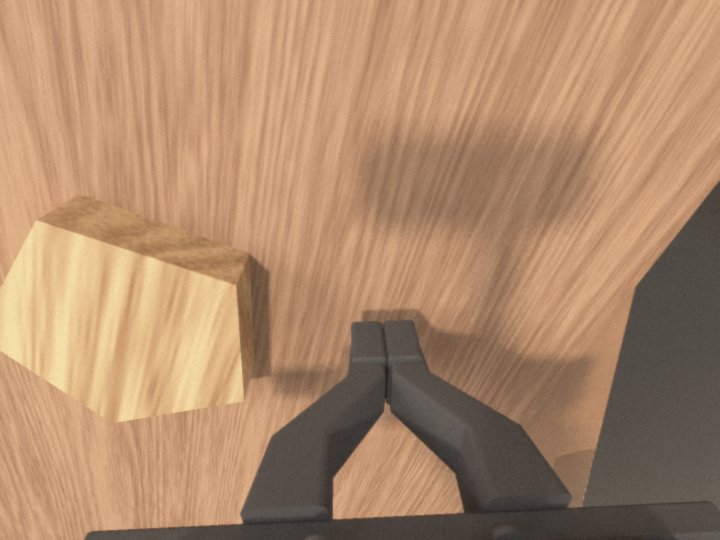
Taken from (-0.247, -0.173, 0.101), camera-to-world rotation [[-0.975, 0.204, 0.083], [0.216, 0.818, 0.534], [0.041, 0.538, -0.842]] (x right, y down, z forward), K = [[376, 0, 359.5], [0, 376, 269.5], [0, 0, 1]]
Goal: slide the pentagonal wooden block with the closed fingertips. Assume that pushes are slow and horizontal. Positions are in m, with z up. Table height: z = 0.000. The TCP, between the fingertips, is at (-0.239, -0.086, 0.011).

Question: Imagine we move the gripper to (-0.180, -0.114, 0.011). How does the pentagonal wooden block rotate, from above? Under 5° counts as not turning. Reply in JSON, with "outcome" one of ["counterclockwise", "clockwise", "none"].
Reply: {"outcome": "counterclockwise"}

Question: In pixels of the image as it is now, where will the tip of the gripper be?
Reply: (172, 314)

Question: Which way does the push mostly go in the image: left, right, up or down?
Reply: left

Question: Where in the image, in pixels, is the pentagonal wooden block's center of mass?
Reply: (139, 324)

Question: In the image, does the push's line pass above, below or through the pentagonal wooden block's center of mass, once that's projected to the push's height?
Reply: Above it
